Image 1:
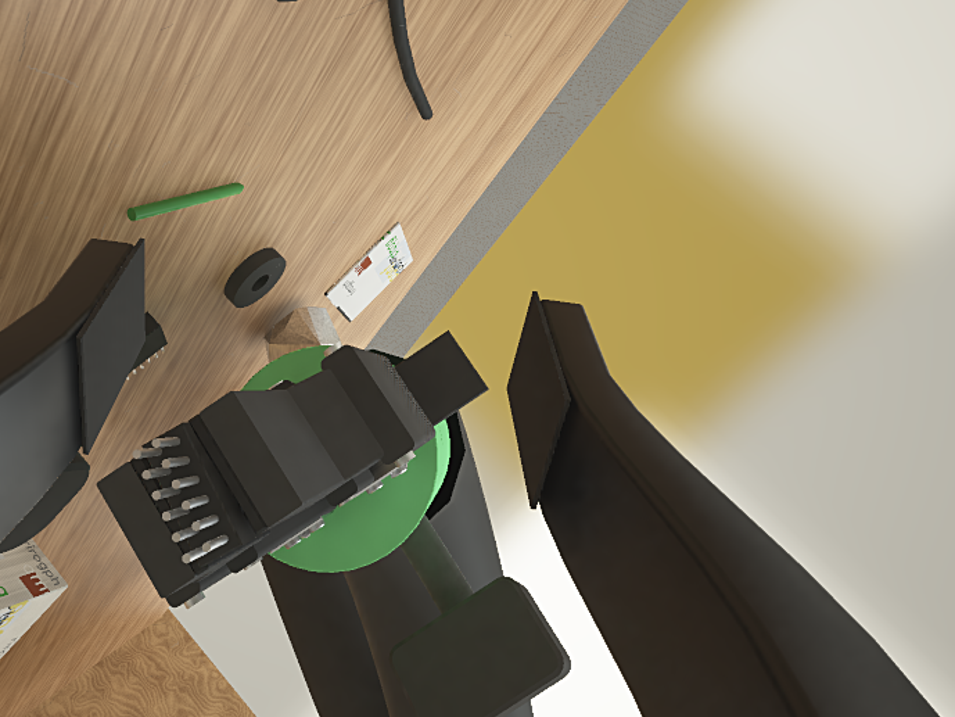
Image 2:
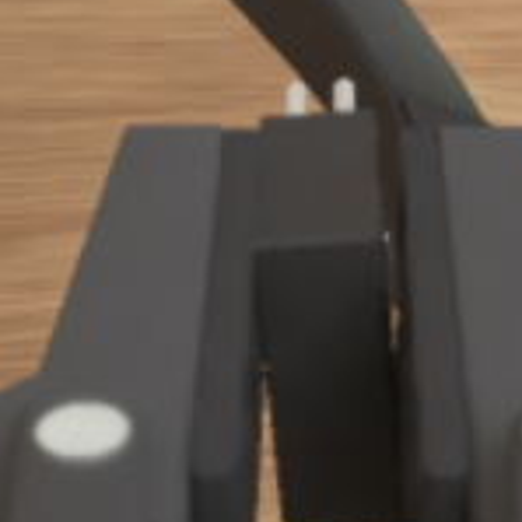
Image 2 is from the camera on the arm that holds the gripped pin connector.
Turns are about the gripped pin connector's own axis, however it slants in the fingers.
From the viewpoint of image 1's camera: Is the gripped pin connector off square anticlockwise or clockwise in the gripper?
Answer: Clockwise
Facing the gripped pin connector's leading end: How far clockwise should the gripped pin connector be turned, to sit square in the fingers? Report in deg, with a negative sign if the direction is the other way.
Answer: -5.0
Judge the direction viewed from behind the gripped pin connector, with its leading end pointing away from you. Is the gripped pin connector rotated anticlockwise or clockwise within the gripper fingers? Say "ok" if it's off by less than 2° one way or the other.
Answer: Anticlockwise
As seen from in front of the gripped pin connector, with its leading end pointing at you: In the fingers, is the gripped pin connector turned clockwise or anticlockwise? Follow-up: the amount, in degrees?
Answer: Clockwise, 5.0°
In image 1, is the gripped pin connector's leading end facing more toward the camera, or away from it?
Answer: Toward
